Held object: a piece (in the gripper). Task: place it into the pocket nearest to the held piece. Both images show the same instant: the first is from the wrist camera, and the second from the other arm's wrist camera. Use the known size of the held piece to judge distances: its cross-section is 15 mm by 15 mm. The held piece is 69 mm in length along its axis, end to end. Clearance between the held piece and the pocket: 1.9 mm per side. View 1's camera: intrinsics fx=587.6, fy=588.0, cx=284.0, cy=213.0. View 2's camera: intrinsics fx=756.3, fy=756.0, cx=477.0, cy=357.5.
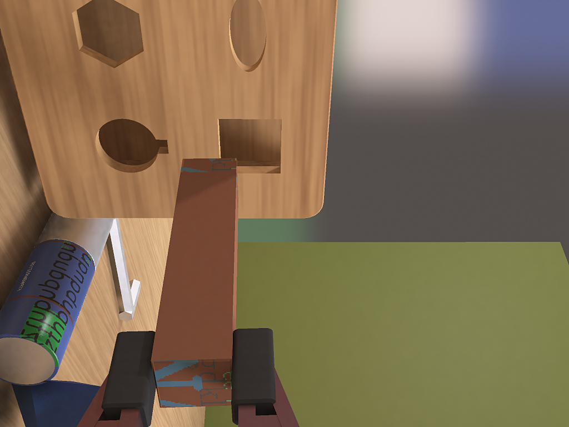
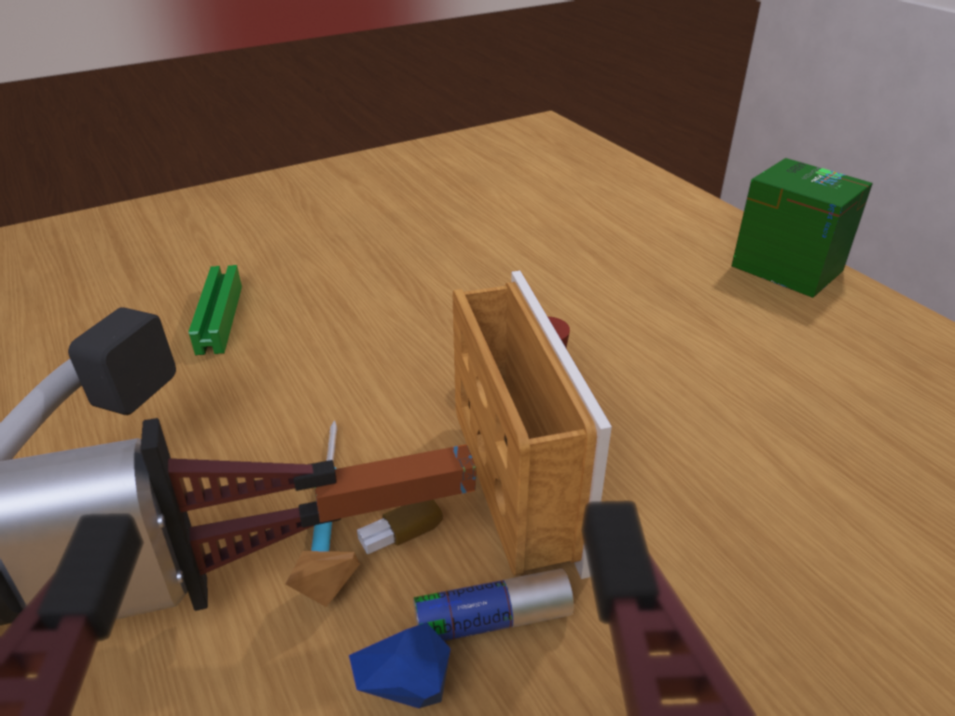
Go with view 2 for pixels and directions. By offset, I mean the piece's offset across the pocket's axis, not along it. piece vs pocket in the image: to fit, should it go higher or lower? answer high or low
high
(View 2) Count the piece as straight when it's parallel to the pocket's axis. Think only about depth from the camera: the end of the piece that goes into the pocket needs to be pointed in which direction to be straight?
Toward the camera
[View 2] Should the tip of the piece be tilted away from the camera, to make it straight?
No
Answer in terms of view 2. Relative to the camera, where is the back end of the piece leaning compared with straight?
Toward the camera
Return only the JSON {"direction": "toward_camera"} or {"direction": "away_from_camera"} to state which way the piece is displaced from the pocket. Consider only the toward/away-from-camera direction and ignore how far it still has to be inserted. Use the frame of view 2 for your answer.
{"direction": "away_from_camera"}
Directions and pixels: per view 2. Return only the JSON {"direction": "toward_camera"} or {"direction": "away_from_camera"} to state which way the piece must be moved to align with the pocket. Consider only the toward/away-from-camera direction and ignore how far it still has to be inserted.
{"direction": "toward_camera"}
